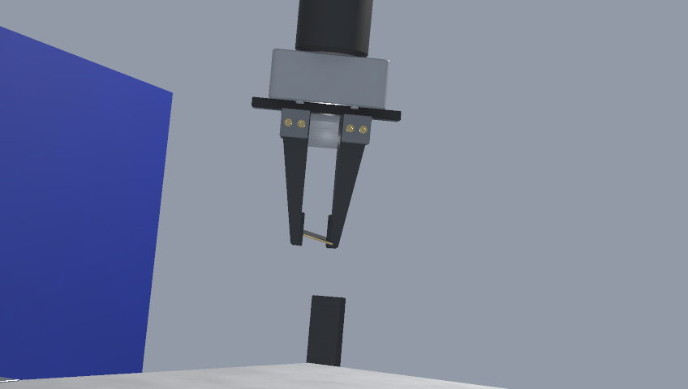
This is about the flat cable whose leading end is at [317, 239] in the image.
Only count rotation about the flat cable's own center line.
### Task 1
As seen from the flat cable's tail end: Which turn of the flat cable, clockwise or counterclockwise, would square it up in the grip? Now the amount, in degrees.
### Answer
Clockwise, 13°
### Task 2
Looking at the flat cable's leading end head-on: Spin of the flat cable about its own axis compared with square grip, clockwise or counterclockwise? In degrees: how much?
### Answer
Clockwise, 13°
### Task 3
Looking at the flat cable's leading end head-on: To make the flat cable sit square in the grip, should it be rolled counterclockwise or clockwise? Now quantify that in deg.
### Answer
Counterclockwise, 13°
